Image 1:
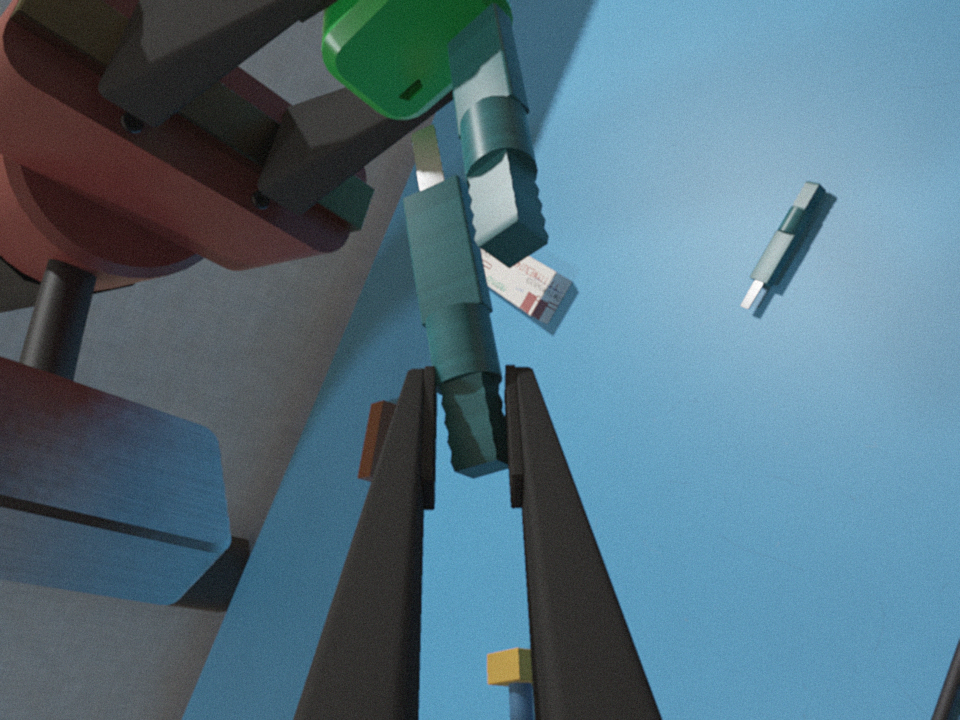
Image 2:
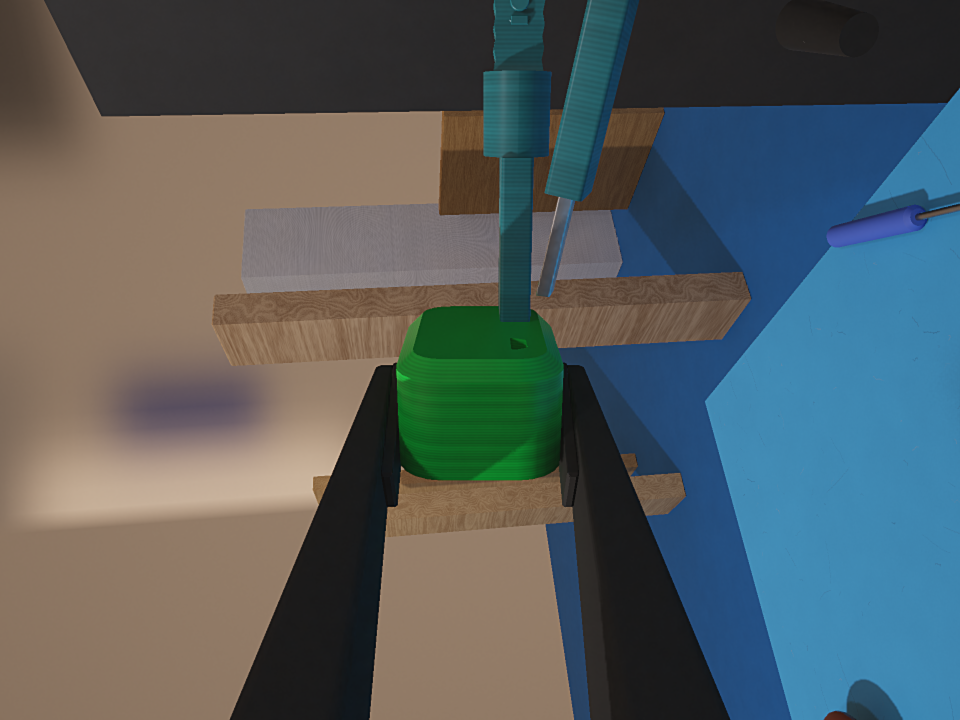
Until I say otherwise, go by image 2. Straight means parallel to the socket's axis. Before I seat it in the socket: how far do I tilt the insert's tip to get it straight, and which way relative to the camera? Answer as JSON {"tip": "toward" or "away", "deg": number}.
{"tip": "toward", "deg": 3}
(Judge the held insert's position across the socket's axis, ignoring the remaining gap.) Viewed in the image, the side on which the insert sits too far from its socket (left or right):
Right
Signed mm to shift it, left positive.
3.3 mm
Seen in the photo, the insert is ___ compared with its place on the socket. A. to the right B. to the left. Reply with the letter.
A
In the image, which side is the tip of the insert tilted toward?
Left
